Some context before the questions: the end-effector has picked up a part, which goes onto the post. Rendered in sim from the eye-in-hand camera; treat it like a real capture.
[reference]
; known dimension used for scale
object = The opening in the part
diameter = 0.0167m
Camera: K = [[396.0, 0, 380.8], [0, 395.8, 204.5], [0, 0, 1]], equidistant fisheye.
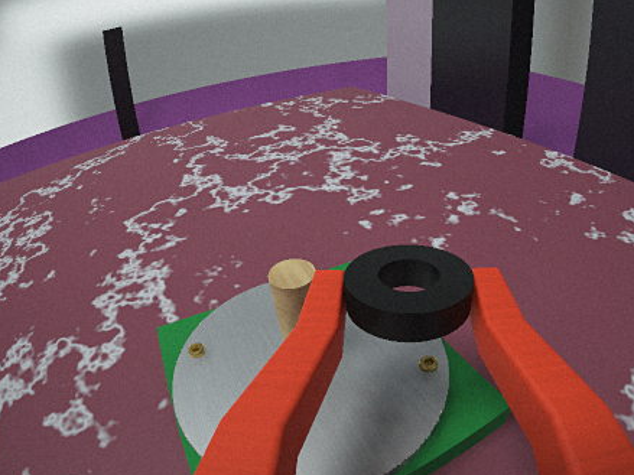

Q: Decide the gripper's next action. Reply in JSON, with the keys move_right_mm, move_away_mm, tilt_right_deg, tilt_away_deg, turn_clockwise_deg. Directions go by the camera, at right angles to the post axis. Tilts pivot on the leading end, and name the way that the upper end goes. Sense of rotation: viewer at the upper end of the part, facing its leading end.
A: {"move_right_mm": -34.0, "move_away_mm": 20.3, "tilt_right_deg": -1, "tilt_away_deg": -8, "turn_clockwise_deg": 0}
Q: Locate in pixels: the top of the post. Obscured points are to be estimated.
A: x=291, y=273
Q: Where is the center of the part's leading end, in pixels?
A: x=408, y=302
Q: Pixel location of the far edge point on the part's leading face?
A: x=398, y=270
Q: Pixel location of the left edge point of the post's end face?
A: x=268, y=274
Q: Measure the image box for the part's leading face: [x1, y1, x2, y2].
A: [346, 270, 470, 343]
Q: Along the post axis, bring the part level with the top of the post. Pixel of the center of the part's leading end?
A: x=408, y=308
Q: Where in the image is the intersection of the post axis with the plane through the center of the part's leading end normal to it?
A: x=290, y=267
